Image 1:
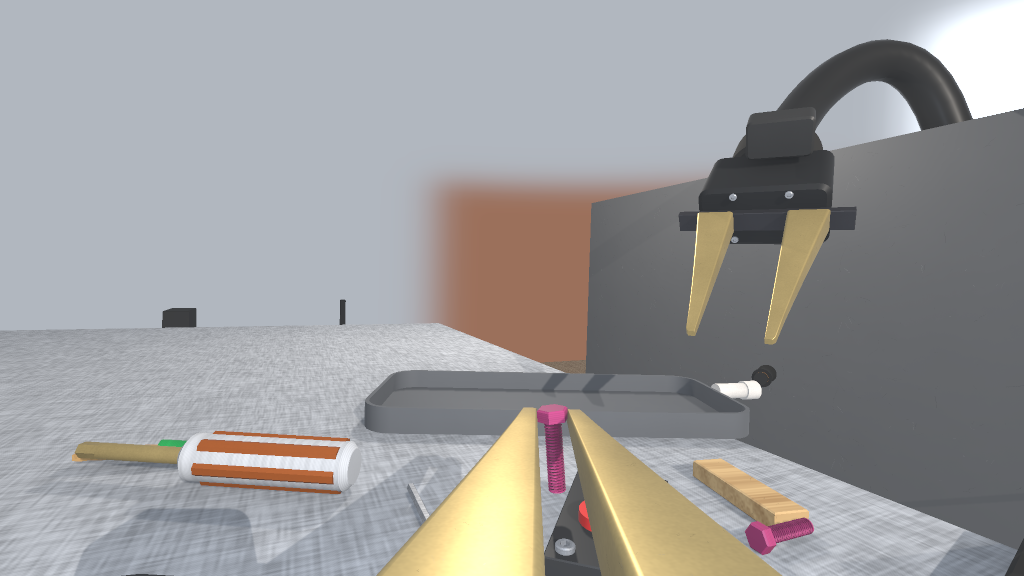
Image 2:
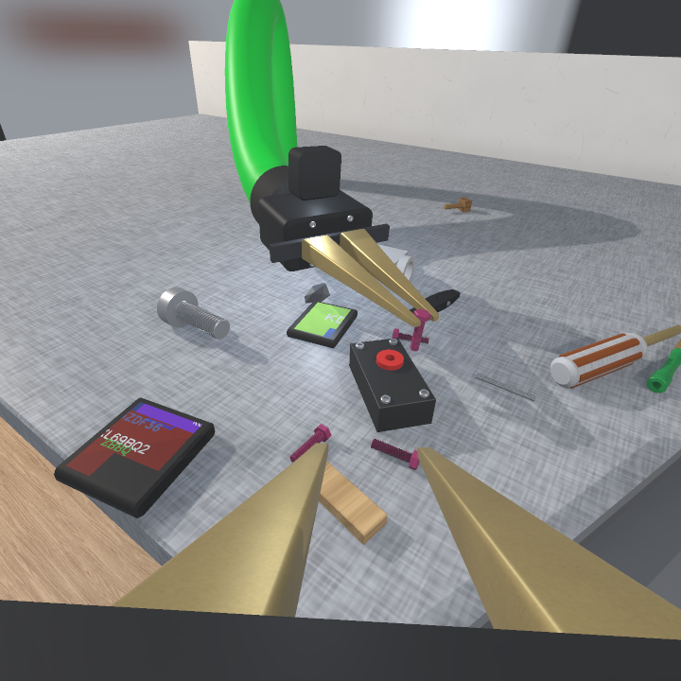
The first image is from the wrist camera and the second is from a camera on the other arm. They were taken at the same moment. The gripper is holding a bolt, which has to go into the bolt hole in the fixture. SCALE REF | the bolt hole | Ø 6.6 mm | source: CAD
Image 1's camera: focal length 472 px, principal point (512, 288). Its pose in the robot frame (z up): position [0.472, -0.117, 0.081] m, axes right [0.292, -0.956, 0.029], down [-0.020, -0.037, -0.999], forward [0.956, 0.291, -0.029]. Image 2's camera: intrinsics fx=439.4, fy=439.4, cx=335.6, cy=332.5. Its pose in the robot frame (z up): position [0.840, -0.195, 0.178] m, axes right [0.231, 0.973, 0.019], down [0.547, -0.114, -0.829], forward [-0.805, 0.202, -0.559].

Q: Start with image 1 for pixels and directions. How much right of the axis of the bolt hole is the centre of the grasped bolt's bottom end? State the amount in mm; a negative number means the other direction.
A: -16

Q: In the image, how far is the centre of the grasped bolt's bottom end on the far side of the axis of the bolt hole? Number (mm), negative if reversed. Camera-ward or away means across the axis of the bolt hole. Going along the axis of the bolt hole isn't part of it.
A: 2

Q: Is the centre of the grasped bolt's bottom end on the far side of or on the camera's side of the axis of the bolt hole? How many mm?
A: far side, 2 mm
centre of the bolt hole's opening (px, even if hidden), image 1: (606, 510)
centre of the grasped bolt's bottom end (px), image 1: (557, 489)
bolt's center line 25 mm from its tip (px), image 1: (552, 415)
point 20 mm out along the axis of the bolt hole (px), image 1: (608, 449)
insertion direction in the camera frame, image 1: [-0.03, 1.00, 0.03]
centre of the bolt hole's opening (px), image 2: (390, 357)
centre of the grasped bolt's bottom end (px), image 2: (414, 349)
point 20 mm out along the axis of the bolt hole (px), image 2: (392, 332)
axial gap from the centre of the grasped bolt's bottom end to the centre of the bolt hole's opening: 4 mm
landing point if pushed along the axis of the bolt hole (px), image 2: (413, 354)
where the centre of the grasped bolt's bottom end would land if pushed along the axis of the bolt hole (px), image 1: (556, 502)
